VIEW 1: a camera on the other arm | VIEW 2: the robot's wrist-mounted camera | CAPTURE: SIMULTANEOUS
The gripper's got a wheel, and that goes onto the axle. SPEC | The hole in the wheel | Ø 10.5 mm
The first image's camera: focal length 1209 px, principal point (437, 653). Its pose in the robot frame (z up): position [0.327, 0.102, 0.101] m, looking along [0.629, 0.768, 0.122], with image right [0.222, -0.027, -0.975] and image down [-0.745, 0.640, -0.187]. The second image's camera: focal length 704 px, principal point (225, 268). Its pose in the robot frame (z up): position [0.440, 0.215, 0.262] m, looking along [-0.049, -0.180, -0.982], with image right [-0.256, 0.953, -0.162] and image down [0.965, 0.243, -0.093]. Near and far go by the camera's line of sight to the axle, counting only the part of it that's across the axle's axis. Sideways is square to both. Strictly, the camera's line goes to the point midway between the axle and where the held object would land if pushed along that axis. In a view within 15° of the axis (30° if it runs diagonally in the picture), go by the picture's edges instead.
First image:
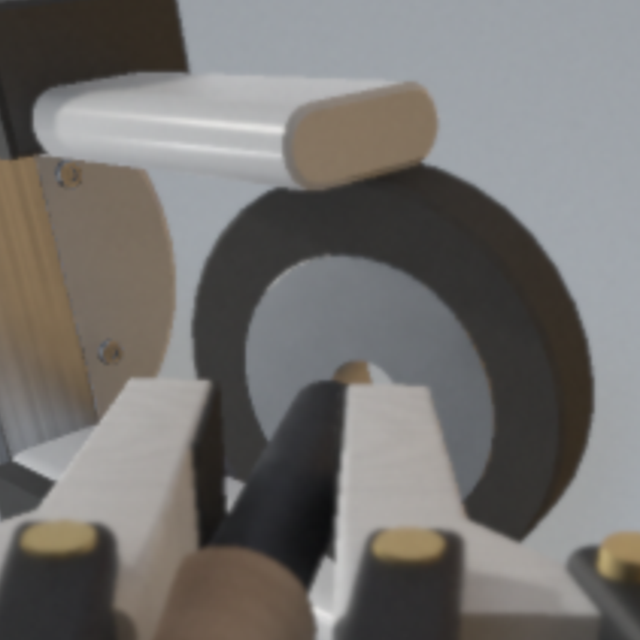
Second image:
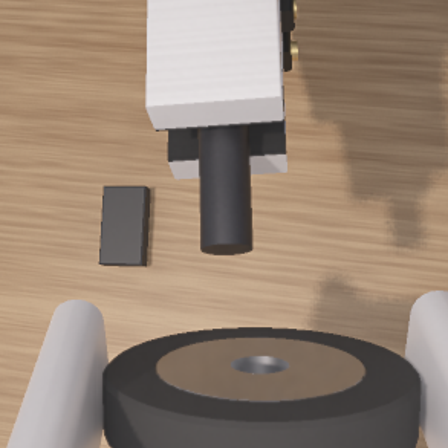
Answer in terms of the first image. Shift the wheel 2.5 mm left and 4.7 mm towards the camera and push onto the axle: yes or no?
No. Swing the wheel's tail end 17° left and 12° away from the camera, pivoting on its leading end. Then make that move, and slide it straight on.
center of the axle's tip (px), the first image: (331, 421)
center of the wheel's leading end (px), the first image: (364, 399)
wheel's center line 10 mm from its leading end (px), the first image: (400, 372)
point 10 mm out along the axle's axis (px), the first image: (346, 390)
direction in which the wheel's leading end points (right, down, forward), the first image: [-0.45, 0.52, -0.73]
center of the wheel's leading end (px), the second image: (259, 364)
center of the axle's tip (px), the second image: (227, 249)
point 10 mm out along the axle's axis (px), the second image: (228, 303)
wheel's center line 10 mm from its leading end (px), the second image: (259, 417)
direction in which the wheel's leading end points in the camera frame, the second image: [0.00, -0.99, -0.16]
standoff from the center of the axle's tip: 21.2 mm
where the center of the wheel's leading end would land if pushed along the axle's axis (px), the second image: (255, 248)
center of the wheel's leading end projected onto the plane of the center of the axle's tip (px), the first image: (335, 464)
